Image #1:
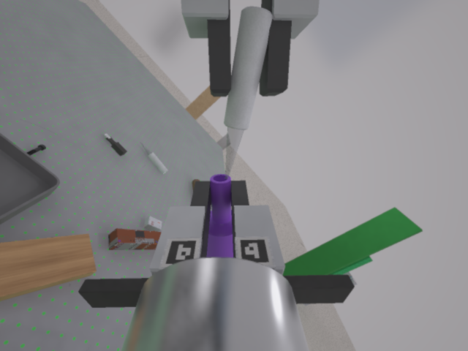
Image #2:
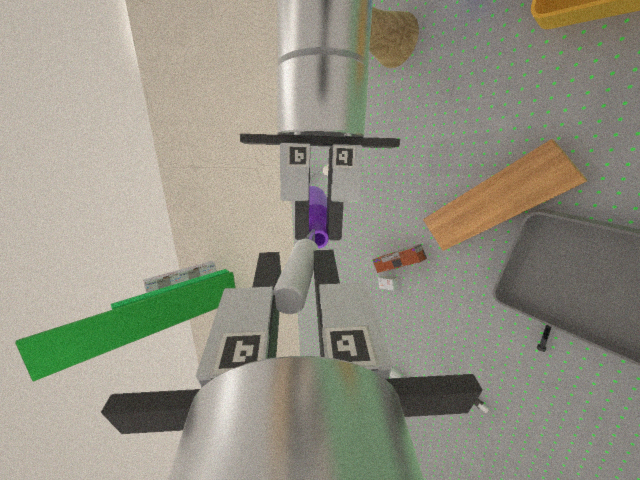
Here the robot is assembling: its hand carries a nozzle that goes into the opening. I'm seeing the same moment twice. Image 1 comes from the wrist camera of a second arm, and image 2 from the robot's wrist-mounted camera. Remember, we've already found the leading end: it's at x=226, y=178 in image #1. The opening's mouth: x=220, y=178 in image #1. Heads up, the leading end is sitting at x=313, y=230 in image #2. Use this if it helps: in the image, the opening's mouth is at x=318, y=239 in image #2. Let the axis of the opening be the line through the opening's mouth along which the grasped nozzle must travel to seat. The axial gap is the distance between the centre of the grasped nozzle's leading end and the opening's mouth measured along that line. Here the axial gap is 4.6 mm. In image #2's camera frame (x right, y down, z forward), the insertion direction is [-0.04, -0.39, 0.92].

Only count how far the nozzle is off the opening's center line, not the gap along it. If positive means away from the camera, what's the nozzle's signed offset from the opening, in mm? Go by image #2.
-10.4 mm
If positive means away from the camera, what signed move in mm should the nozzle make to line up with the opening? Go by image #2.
+10.4 mm
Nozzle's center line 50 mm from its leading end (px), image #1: x=240, y=101
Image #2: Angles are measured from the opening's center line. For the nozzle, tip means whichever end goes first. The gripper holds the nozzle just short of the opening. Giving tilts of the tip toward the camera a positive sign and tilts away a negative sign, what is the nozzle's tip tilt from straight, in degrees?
-2°
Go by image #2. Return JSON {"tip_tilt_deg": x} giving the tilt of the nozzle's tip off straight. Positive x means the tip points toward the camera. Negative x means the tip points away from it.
{"tip_tilt_deg": -2}
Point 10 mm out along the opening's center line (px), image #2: x=319, y=244
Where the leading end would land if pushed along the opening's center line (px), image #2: x=313, y=227
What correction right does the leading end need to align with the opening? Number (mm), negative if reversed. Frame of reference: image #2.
+2.7
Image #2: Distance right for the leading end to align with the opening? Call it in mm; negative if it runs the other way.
+2.7
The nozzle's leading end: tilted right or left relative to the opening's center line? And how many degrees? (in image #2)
Right, 10 deg
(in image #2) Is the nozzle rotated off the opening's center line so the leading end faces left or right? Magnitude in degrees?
Right, 10 deg
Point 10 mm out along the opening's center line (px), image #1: x=220, y=165
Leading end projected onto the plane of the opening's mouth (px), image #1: x=226, y=184
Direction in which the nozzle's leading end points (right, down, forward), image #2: [0.13, -0.39, 0.91]
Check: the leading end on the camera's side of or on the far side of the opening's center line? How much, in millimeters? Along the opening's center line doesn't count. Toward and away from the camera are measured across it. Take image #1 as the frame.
Camera's side, 9.8 mm
